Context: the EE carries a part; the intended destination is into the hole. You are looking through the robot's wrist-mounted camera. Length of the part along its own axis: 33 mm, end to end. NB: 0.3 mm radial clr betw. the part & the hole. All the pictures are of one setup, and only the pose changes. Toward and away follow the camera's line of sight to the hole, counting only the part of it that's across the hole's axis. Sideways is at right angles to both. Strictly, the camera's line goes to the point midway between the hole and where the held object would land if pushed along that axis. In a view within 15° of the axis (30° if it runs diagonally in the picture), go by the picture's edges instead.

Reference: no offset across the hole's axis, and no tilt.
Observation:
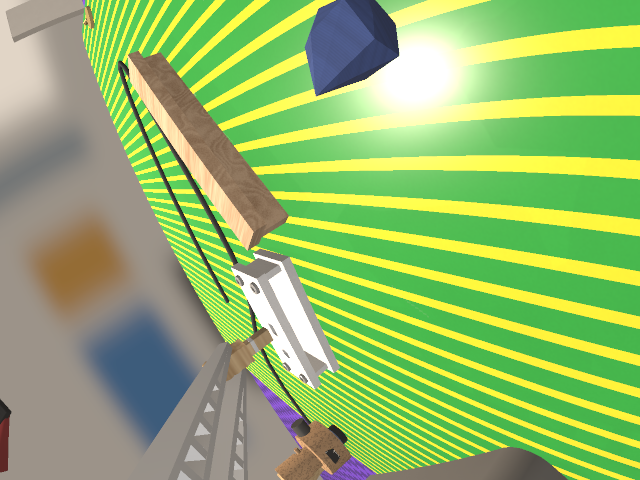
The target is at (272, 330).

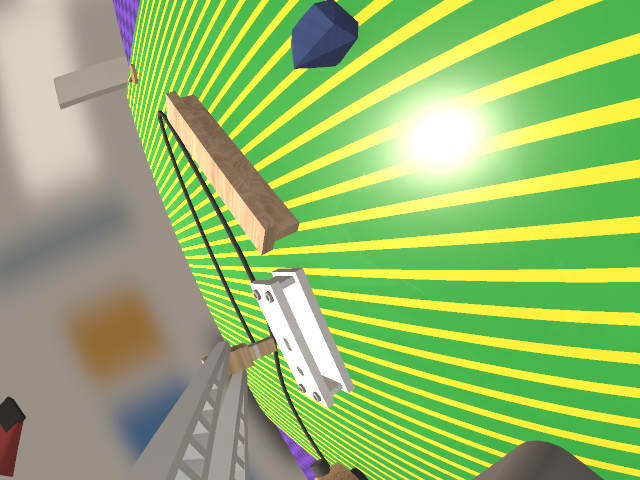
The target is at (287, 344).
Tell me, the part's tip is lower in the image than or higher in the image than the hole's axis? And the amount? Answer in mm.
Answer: higher, 3.9 mm
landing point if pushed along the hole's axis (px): (283, 337)
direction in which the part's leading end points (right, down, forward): [0.82, -0.26, 0.50]

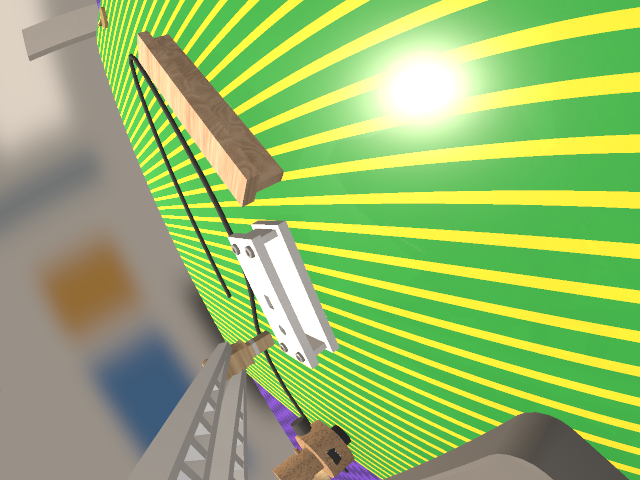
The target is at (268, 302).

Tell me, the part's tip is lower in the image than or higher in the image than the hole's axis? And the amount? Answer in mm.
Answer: lower, 13.3 mm

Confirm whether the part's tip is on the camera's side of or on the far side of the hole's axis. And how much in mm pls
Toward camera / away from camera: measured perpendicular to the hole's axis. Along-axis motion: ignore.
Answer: far side, 9.4 mm

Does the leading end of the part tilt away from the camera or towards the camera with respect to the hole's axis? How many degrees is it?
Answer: away, 1 degree
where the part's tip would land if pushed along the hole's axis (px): (280, 330)
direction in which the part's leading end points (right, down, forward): [0.76, -0.41, 0.51]

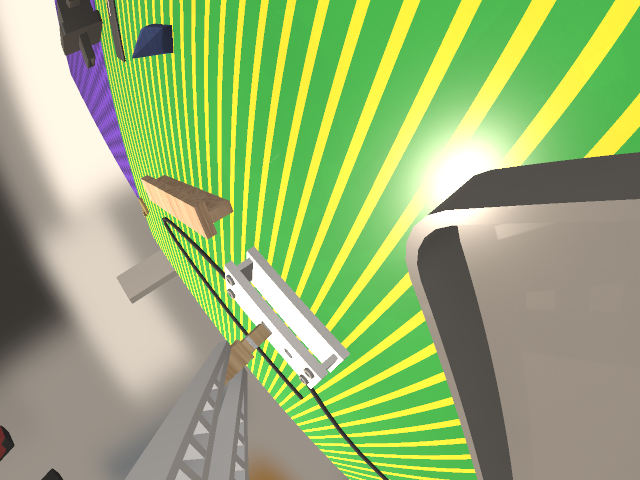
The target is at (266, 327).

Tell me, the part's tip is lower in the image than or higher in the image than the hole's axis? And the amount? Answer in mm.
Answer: lower, 0.1 mm

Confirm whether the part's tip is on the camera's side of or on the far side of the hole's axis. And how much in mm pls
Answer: camera's side, 0.3 mm

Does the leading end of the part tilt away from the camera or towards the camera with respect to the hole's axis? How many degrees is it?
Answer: towards, 4 degrees
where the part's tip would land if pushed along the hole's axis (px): (266, 327)
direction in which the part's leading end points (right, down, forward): [0.67, -0.61, 0.43]

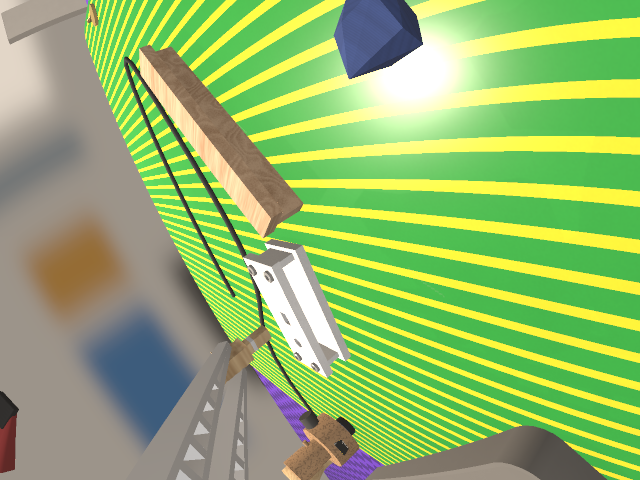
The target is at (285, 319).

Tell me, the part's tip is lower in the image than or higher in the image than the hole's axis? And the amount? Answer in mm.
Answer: higher, 0.7 mm

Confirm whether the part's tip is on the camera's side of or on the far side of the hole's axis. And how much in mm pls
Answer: far side, 1.1 mm

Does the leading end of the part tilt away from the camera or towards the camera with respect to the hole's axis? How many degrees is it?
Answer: away, 1 degree
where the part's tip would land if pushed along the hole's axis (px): (283, 318)
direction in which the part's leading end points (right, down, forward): [0.69, -0.53, 0.50]

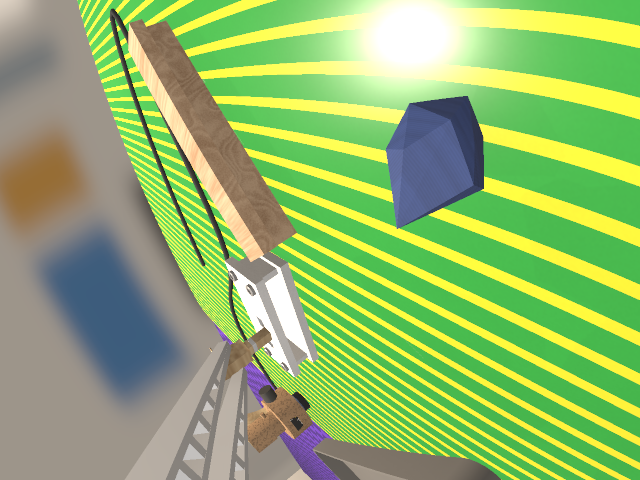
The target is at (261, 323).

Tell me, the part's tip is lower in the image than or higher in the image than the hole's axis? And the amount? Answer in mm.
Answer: lower, 5.7 mm

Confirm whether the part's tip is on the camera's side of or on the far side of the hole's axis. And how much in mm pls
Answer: camera's side, 5.8 mm

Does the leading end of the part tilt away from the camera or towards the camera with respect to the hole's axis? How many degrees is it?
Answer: 0 degrees
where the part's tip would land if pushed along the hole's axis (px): (270, 331)
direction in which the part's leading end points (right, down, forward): [0.72, -0.49, 0.48]

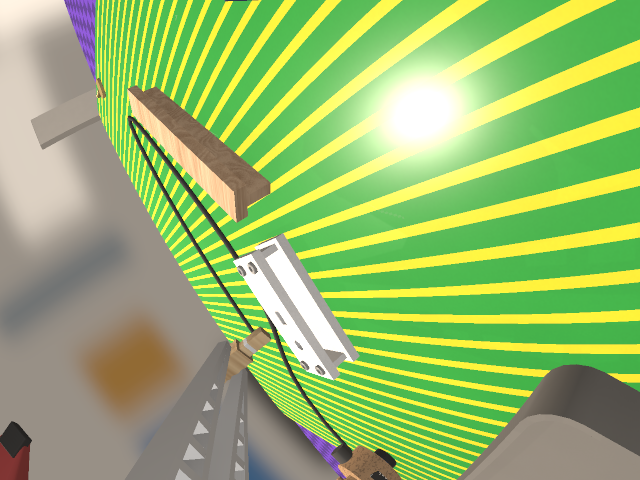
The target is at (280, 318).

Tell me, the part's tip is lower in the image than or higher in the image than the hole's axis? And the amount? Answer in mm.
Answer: lower, 1.1 mm

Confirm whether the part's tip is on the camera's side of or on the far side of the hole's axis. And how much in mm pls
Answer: camera's side, 2.0 mm

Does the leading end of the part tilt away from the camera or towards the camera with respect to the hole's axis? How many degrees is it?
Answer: towards, 32 degrees
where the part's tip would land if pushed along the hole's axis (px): (283, 319)
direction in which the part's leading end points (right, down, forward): [0.77, -0.64, -0.03]

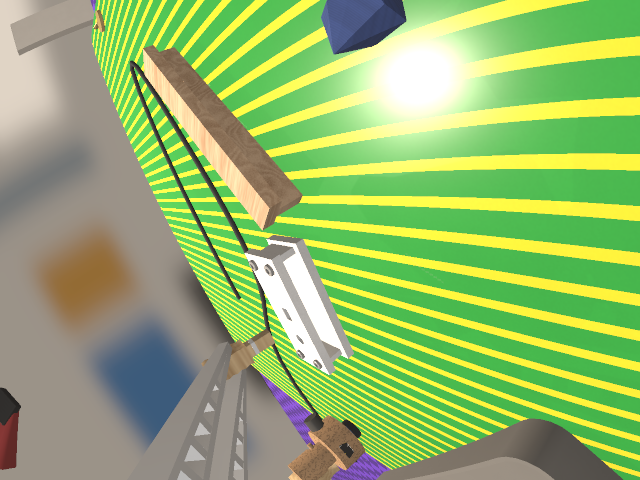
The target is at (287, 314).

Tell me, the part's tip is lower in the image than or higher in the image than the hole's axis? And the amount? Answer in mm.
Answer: lower, 3.2 mm

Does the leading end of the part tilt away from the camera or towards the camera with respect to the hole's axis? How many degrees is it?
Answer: towards, 5 degrees
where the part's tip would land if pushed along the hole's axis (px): (290, 320)
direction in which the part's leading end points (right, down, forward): [0.79, -0.47, 0.40]
